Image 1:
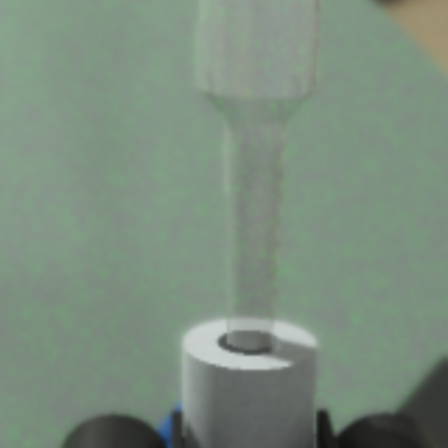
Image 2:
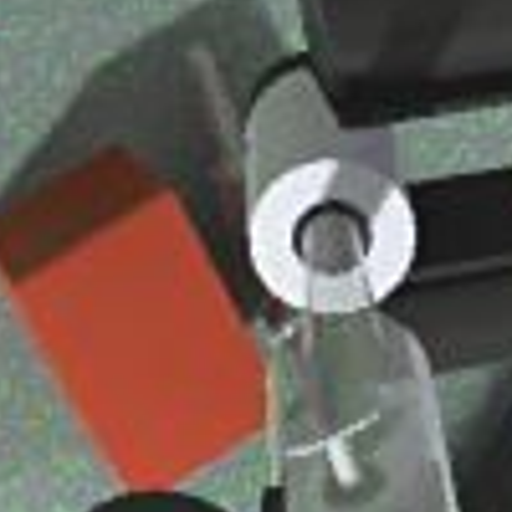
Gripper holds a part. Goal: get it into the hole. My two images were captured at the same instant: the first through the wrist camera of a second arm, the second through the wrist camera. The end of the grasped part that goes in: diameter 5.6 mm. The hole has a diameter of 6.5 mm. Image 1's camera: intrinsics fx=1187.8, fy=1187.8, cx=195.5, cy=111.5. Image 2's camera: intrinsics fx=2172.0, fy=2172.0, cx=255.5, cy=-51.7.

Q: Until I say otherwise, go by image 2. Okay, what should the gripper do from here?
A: It's lined up and straight, so slide it straight in.

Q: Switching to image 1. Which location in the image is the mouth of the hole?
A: [249, 342]

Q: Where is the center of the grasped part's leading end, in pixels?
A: [249, 340]

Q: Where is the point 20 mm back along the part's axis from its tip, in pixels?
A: [255, 138]

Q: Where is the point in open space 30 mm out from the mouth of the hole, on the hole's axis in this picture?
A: [256, 34]

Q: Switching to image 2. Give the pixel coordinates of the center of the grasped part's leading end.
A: [331, 238]

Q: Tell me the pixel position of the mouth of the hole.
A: [332, 238]

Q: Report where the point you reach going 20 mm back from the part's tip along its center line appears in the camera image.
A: [345, 351]

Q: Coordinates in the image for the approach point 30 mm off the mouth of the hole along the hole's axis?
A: [353, 419]

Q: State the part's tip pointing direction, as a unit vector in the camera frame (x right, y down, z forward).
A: [-0.01, -0.27, 0.96]

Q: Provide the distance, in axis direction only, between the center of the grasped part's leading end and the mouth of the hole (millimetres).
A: 0.2

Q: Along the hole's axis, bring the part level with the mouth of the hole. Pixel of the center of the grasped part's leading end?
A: [331, 237]

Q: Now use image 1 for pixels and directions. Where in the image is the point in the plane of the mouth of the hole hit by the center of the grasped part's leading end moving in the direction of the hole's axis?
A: [249, 342]
